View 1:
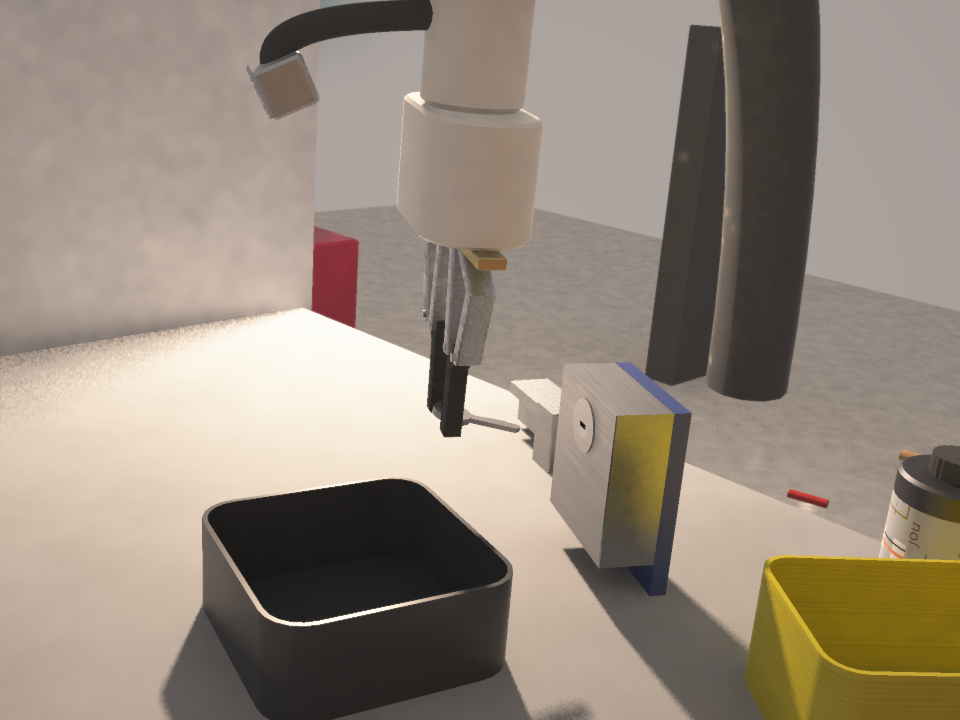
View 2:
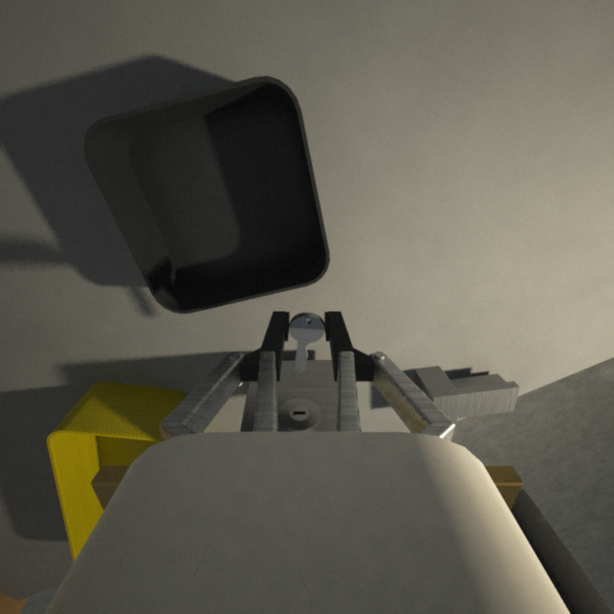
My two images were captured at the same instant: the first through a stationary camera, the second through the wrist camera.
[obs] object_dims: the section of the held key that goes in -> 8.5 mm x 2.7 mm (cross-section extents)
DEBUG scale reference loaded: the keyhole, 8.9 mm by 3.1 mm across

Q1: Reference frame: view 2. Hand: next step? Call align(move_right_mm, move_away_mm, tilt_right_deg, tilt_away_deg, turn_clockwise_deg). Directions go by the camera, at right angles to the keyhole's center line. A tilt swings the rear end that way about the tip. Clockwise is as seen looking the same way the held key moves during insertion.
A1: align(-0.4, -1.1, -6, 13, -3)
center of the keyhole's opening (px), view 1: [582, 425]
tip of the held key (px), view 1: [519, 428]
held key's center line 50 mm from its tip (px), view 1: [433, 409]
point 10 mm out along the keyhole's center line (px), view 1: [566, 425]
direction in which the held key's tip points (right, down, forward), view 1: [0.94, 0.23, 0.24]
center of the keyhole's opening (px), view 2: [299, 413]
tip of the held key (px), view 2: [300, 370]
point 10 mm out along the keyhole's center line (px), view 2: [299, 402]
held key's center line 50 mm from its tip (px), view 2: [309, 314]
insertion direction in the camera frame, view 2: [-0.01, 0.90, 0.43]
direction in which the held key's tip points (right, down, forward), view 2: [-0.12, 0.79, 0.61]
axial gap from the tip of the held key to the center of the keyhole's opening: 3.71 cm
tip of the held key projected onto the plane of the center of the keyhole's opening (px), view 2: [299, 411]
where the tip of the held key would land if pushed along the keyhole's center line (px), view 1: [582, 426]
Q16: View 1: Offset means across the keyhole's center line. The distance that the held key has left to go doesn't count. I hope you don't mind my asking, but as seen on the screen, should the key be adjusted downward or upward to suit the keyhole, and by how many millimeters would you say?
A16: Upward, 0.9 mm
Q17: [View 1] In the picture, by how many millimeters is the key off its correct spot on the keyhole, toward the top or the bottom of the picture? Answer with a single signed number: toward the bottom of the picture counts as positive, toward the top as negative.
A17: +0.9 mm
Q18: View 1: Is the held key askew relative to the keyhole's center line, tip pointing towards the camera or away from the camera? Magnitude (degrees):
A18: towards, 0.2 degrees
